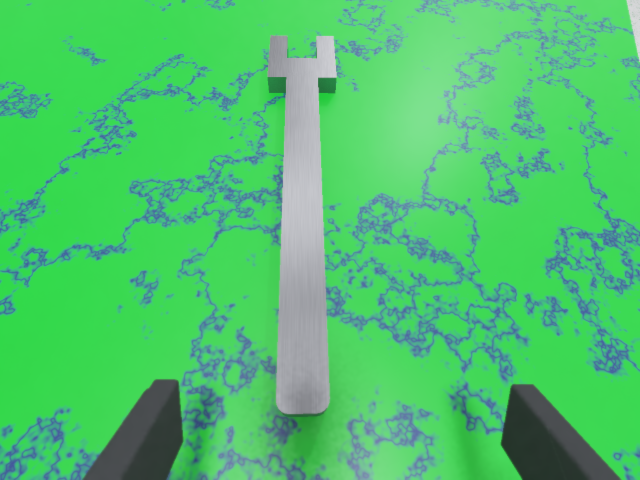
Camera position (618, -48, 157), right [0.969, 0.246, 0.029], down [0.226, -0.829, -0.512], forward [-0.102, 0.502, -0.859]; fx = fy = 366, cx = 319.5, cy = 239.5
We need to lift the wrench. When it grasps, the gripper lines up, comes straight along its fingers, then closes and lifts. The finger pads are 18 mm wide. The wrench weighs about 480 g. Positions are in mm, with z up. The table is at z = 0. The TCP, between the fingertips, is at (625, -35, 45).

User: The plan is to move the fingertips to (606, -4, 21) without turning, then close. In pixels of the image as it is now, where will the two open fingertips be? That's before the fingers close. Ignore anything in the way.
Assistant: (190, 317) and (425, 321)

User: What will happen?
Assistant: The fingers miss it, and close on air.

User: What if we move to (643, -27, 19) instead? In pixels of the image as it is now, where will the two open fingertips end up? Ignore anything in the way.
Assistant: (263, 410) and (522, 413)

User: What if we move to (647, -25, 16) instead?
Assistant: (277, 407) and (531, 410)
